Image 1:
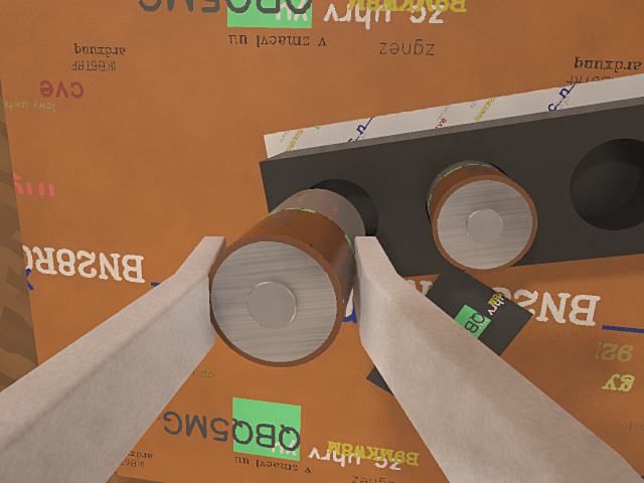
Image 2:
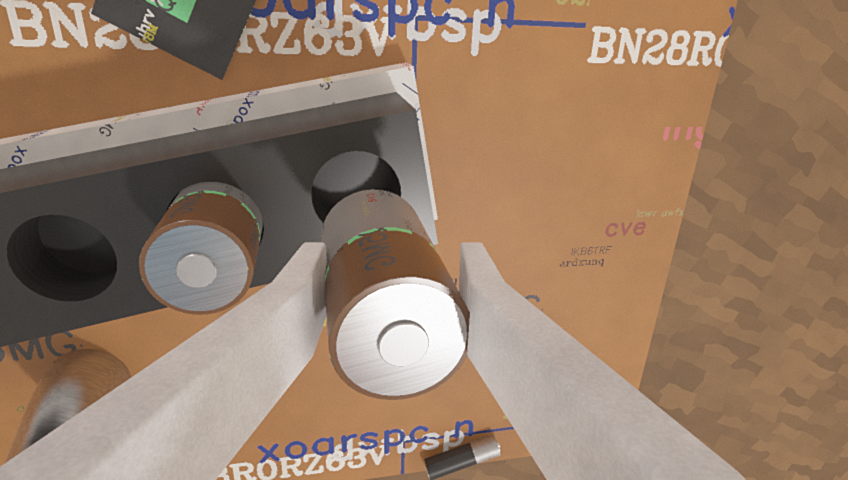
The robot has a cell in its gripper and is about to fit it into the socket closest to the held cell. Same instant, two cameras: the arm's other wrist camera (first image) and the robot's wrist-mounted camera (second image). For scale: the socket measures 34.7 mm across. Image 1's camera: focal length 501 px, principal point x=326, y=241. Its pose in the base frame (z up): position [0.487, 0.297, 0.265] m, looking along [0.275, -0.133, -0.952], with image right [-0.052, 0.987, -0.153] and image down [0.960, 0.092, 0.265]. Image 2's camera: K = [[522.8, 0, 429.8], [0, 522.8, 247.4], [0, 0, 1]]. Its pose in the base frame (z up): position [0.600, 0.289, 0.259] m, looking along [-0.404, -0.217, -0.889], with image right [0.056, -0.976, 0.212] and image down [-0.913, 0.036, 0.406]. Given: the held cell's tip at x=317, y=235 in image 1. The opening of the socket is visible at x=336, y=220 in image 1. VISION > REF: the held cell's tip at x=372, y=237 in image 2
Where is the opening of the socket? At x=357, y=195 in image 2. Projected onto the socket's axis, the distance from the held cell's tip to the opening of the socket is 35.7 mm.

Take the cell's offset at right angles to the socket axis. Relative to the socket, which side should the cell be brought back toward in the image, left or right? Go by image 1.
Right
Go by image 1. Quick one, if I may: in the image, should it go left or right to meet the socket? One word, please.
right
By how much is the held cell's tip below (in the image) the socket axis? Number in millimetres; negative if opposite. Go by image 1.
-3
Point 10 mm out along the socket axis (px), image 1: x=333, y=226
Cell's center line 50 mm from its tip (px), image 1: x=283, y=286
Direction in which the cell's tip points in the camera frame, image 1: [0.15, -0.26, 0.95]
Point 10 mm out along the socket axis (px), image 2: x=359, y=203
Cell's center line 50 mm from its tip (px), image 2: x=395, y=316
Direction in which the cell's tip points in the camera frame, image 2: [-0.21, -0.41, 0.89]
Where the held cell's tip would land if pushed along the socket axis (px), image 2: x=361, y=201
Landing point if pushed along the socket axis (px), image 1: x=332, y=213
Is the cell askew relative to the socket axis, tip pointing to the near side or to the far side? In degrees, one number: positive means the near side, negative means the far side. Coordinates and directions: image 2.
0
